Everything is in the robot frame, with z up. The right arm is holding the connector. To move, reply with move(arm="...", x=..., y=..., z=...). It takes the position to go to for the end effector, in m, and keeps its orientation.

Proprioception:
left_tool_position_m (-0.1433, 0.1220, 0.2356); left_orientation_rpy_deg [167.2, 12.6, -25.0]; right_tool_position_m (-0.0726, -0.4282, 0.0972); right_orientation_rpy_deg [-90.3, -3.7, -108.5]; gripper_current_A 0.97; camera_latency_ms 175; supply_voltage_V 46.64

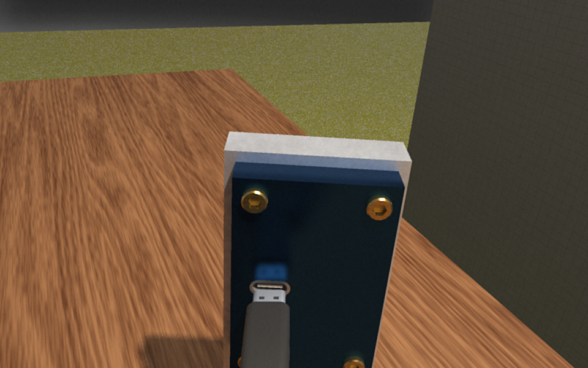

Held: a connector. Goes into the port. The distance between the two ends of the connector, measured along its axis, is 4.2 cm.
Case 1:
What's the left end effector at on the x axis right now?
-0.1433 m

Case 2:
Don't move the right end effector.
move(arm="right", x=-0.0726, y=-0.4282, z=0.0972)
